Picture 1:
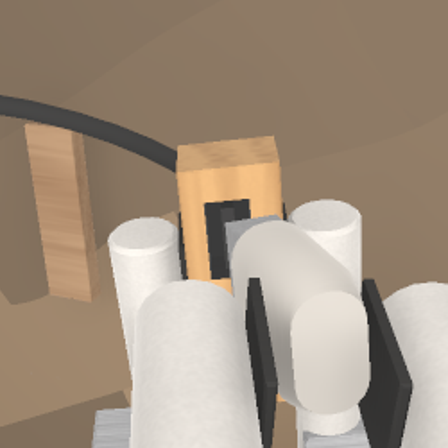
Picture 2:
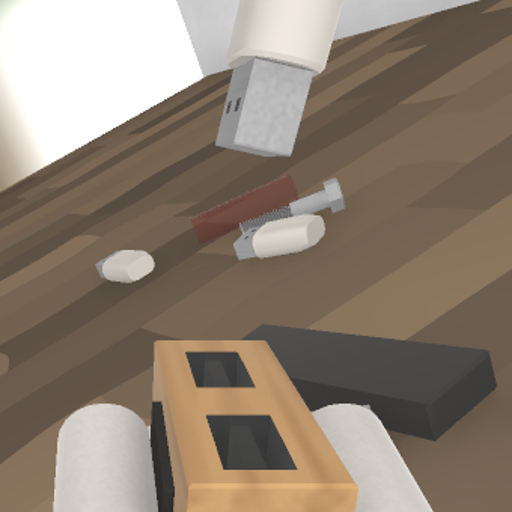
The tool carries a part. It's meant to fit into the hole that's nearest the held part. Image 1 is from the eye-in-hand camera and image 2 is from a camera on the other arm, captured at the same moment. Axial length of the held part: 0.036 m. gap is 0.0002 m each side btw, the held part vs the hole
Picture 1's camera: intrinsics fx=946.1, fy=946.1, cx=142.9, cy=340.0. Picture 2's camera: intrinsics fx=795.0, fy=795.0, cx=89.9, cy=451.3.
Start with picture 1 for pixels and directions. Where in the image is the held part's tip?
(254, 265)
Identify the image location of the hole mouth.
(229, 240)
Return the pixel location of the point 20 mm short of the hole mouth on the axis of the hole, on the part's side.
(233, 287)
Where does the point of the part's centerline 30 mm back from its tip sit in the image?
(316, 337)
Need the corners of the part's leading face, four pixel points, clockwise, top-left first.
(224, 222), (275, 213), (283, 306), (234, 315)
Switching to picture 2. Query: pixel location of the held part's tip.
(250, 150)
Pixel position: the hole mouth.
(218, 368)
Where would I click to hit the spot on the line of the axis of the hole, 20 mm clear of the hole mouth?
(228, 229)
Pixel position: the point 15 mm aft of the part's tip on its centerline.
(281, 32)
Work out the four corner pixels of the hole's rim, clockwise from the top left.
(184, 351), (237, 351), (256, 387), (196, 387)
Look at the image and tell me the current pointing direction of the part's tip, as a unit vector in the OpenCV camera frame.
[-0.20, 0.92, 0.34]
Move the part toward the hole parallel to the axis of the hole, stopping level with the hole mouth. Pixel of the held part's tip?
(233, 351)
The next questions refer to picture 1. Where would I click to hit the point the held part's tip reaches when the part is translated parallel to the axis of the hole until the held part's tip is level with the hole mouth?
(246, 197)
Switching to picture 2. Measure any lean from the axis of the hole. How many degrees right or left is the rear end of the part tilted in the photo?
10° right.
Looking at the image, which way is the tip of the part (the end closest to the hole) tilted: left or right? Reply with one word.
left
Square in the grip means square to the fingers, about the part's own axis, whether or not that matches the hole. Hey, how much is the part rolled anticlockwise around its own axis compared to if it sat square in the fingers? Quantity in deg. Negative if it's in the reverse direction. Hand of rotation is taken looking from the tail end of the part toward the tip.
8
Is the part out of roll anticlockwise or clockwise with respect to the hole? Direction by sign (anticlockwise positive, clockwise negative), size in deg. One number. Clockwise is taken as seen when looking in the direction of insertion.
0
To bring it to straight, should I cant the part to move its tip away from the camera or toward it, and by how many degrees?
Tip away from the camera, 8°
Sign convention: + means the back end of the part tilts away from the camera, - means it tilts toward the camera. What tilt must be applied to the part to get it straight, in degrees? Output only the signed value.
-8
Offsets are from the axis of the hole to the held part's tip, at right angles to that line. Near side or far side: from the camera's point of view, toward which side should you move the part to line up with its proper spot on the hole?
Near side
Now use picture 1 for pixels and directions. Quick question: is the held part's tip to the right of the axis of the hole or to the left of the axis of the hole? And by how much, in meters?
right, 0.0036 m
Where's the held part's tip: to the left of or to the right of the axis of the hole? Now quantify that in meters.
right, 0.0036 m
